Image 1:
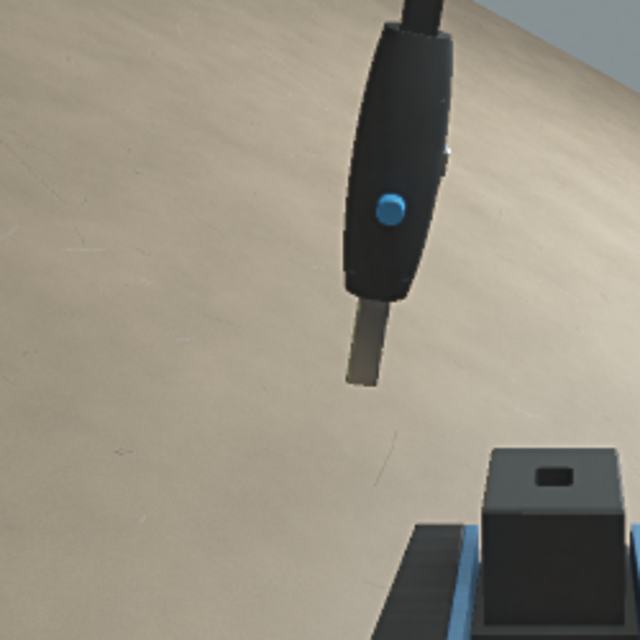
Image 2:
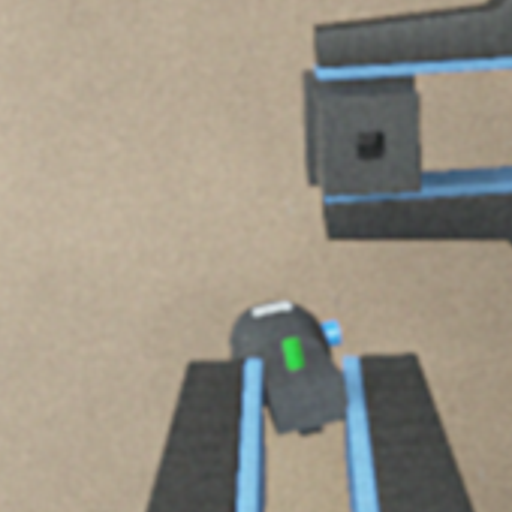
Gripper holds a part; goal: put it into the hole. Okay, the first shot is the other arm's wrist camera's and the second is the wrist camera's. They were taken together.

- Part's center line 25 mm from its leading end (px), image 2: (275, 345)
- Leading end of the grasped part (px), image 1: (361, 378)
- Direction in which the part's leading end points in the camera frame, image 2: [-0.09, 0.10, 0.99]

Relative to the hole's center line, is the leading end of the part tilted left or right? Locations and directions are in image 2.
Left

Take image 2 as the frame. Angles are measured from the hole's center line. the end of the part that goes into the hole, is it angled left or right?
left
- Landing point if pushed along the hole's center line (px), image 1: (363, 413)
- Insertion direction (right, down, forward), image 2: [-0.03, -0.11, 0.99]
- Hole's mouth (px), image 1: (554, 476)

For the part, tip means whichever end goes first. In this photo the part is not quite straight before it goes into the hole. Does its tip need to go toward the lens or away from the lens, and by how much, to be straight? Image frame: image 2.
Toward the lens, 11°

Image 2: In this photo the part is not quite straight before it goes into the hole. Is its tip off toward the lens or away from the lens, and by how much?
Away from the lens, 11°

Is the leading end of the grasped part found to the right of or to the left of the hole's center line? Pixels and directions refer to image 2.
Left

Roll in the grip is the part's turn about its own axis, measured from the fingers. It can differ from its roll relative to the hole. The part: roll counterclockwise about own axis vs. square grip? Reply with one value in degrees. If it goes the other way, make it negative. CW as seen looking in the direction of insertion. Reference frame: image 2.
10

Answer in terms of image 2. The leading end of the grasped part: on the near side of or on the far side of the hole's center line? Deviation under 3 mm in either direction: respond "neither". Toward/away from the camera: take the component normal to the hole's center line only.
Far side

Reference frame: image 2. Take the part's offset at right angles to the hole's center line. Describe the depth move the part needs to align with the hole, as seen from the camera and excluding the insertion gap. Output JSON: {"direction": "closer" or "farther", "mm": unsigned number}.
{"direction": "closer", "mm": 22}
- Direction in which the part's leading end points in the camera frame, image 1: [-0.20, 0.93, 0.31]
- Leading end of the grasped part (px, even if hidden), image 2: (262, 322)
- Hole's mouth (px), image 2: (371, 146)

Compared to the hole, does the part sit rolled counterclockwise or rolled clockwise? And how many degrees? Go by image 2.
9 deg counterclockwise
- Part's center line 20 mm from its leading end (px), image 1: (384, 238)
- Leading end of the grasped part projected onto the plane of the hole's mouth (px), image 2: (261, 311)
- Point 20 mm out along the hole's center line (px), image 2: (387, 173)
